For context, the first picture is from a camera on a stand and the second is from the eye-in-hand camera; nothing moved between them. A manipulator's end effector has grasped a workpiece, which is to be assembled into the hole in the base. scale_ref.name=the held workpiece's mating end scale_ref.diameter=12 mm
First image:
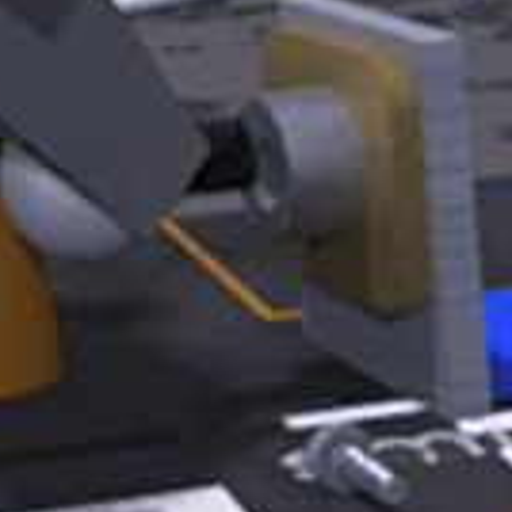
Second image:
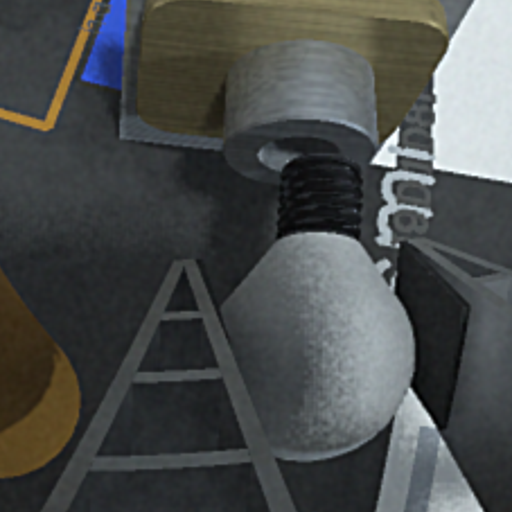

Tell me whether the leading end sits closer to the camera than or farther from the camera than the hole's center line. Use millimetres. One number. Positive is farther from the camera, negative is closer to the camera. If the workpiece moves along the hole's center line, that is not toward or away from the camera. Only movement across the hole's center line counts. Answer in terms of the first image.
-3.3

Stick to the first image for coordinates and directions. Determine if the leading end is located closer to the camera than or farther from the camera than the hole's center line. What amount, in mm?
3.3 mm closer

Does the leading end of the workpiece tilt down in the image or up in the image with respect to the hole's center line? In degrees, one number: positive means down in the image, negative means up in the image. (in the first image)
1

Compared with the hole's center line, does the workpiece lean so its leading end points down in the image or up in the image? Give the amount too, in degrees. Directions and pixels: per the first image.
1° down

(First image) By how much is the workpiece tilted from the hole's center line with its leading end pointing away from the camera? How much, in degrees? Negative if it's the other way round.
-2

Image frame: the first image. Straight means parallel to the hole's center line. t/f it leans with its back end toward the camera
false
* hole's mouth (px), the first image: (262,169)
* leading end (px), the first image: (244,152)
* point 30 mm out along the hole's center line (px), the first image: (91,197)
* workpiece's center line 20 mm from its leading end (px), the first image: (127,168)
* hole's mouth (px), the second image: (299,155)
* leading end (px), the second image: (321,170)
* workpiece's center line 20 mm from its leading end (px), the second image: (313,304)
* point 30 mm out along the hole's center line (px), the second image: (292,353)
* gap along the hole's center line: 4.0 mm
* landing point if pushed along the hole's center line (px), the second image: (321,145)
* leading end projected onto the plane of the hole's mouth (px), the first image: (266,149)
